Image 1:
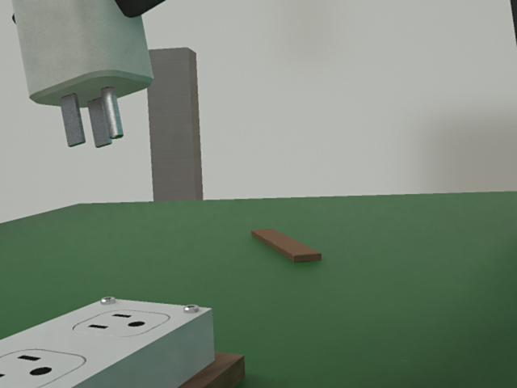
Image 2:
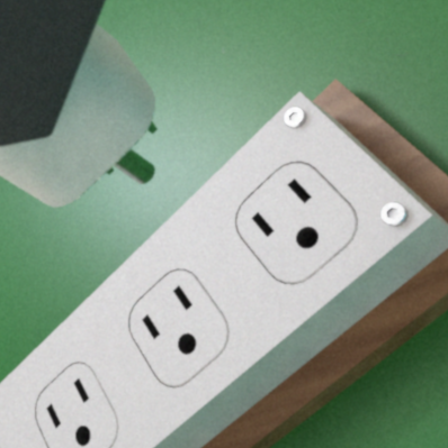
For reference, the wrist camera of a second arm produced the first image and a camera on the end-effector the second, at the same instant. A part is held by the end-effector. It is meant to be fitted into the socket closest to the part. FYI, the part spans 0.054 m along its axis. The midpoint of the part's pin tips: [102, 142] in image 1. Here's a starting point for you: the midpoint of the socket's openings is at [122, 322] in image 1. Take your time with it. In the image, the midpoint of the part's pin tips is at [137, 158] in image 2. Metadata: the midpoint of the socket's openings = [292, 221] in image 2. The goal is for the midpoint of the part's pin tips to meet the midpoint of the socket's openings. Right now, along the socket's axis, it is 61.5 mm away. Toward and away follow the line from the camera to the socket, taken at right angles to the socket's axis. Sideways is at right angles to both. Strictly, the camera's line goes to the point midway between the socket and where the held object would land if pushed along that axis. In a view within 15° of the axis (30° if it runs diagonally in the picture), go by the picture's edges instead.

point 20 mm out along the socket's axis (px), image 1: [118, 264]
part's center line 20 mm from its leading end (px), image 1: [91, 82]
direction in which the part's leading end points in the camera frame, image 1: [0.19, 0.98, -0.04]
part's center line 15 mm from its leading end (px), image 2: [89, 124]
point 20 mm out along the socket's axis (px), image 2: [252, 199]
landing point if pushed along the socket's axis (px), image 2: [280, 232]
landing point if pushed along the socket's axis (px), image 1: [114, 326]
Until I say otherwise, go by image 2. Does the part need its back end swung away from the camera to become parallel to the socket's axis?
no
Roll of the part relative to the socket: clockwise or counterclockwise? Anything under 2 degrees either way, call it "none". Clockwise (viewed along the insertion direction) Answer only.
none
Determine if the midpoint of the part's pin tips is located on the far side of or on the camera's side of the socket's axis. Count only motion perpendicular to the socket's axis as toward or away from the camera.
far side
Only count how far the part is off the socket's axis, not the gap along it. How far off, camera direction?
1.4 mm too far from the camera.
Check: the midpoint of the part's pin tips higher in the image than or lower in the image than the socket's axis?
lower
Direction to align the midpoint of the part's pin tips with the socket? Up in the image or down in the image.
up
